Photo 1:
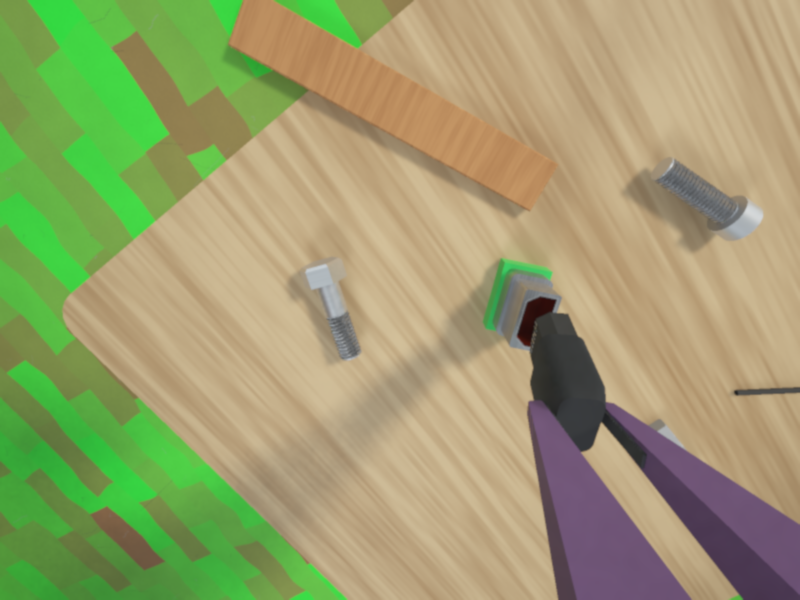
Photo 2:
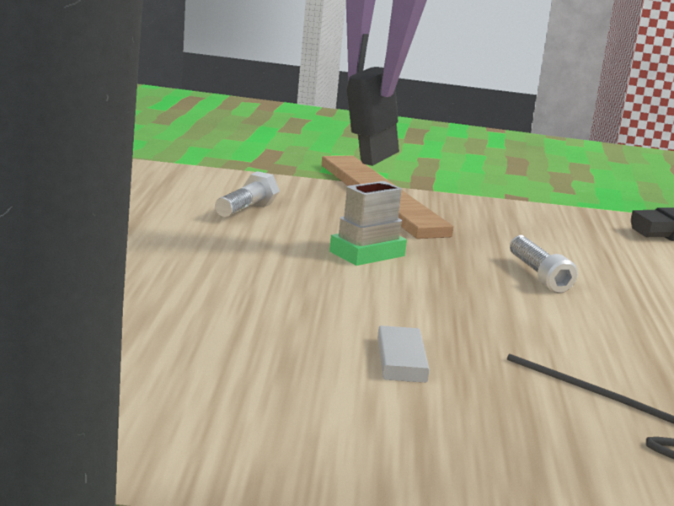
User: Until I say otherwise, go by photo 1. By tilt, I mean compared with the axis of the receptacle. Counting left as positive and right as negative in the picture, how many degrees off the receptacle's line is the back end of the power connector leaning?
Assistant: 5.3°

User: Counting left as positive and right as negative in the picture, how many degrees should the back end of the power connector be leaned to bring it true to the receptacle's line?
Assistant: -5.3°

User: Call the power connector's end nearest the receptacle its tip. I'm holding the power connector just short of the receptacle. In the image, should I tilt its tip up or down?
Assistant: Down

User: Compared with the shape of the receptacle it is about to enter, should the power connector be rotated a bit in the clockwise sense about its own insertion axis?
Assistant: Yes

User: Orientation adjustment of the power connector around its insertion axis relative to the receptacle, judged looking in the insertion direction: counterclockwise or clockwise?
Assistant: clockwise
